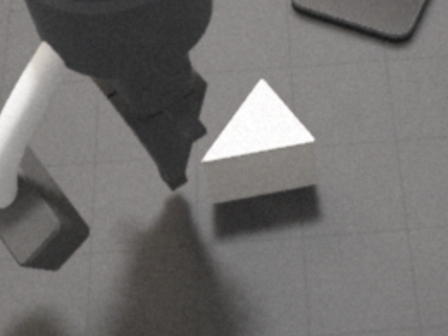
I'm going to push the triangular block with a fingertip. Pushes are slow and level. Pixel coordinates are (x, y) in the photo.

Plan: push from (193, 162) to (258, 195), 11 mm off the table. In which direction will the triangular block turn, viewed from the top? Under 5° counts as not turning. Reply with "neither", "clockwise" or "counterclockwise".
counterclockwise
